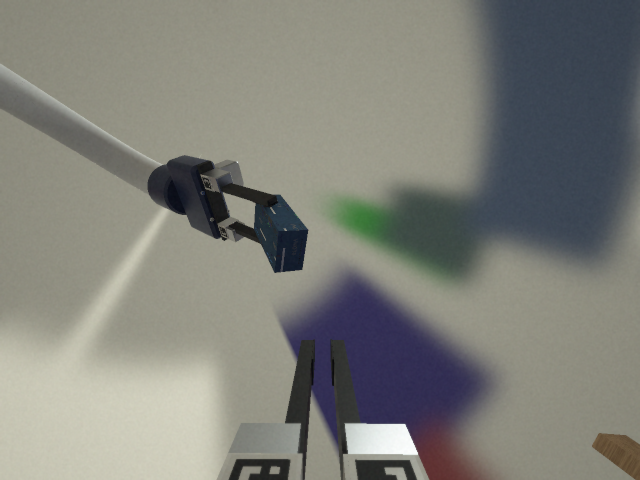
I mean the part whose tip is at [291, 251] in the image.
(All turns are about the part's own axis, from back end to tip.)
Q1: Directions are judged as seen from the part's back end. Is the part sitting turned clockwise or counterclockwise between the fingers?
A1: counterclockwise

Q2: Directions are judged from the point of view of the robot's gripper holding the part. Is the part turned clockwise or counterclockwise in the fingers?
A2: counterclockwise

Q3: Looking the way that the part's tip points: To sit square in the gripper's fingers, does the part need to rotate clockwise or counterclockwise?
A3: clockwise
